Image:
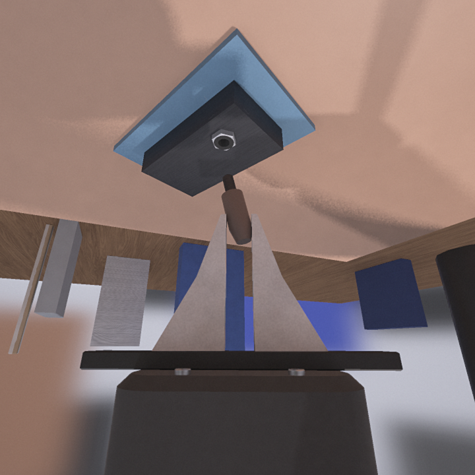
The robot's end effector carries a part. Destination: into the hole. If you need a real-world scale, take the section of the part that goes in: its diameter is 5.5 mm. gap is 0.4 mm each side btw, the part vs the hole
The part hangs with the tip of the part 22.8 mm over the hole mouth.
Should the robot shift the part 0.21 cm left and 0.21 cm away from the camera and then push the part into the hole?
Not yet. Swing the part's rear end 13° left, pivoting on its tip. Then make that move, and slide it straight in.

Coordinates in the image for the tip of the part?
(227, 176)

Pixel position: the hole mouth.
(223, 142)

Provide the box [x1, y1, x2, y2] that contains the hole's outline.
[218, 138, 229, 146]

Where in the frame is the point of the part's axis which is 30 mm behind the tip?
(241, 230)

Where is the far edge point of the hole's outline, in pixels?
(223, 146)

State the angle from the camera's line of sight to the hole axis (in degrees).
49°

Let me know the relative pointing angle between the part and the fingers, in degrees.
13°

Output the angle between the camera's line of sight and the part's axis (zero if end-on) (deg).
55°

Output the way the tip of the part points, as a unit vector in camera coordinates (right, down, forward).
[-0.22, -0.90, 0.38]

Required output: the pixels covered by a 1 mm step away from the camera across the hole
1.3

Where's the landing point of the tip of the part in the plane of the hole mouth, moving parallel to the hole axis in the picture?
(227, 140)
